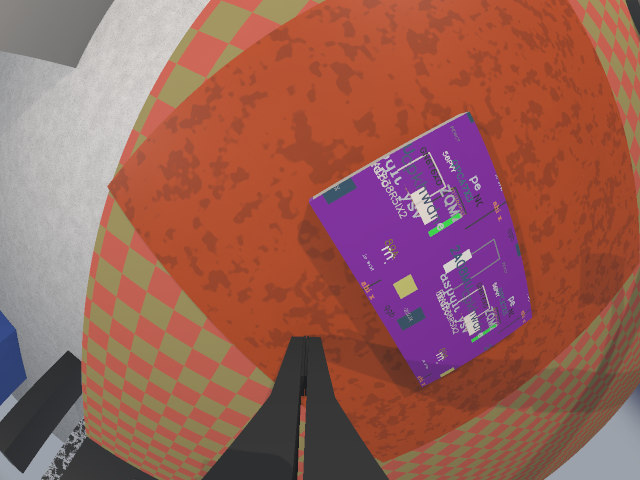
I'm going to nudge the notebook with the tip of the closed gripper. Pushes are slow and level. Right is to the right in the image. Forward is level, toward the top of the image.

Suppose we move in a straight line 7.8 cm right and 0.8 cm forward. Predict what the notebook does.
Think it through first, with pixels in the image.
The push goes from (306, 345) to (436, 328).
In the image, it goes mostly right.
The center of mass is at (448, 270).
The push's line passes below the center of mass.
Pushing right, below the center of mass, turns it counterclockwise.
Answer: It slides, and turns counterclockwise by about 25° (seen from above).

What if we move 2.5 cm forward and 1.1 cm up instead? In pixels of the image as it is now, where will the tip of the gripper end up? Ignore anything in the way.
(304, 321)
